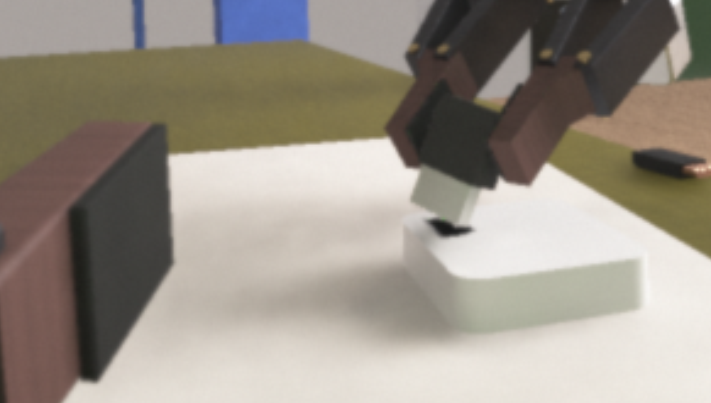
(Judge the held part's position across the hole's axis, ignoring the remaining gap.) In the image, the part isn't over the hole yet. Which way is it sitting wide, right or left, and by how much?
Left, 3 mm
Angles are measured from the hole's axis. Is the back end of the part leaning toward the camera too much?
No
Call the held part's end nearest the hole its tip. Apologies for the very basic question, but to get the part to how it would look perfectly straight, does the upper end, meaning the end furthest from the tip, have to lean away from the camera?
No
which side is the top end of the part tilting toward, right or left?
right
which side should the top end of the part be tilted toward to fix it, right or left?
left
